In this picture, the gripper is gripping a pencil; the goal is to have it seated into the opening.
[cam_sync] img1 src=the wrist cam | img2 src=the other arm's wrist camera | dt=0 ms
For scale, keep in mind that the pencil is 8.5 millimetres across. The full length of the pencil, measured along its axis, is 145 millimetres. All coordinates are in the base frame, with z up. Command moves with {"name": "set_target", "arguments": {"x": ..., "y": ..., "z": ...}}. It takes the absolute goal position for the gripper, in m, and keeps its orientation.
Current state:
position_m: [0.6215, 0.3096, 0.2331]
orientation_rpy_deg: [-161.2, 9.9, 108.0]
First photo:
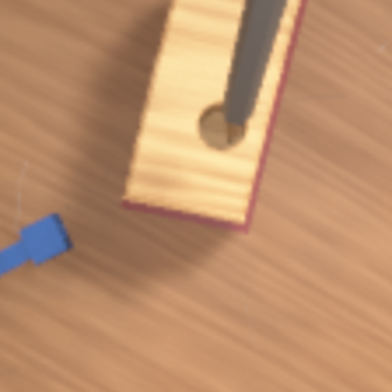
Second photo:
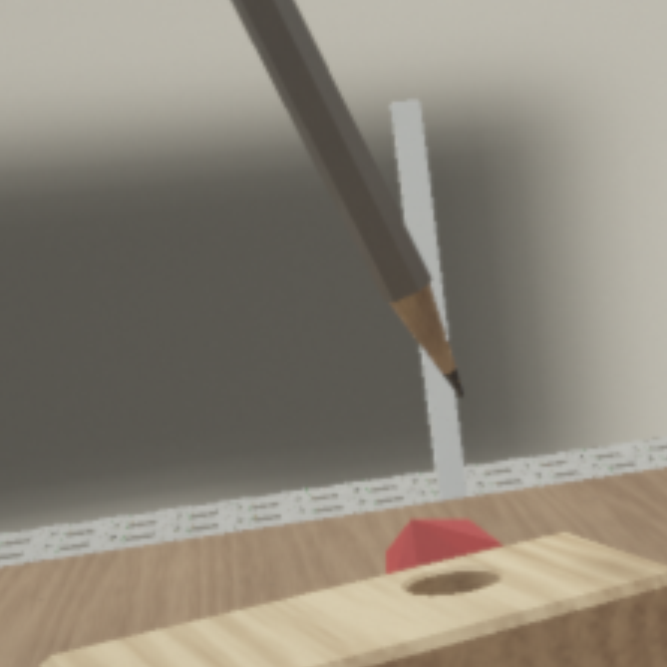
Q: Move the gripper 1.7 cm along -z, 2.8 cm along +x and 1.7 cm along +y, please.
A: {"name": "set_target", "arguments": {"x": 0.6495, "y": 0.3266, "z": 0.2161}}

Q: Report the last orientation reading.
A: [-161.2, 9.9, 108.0]
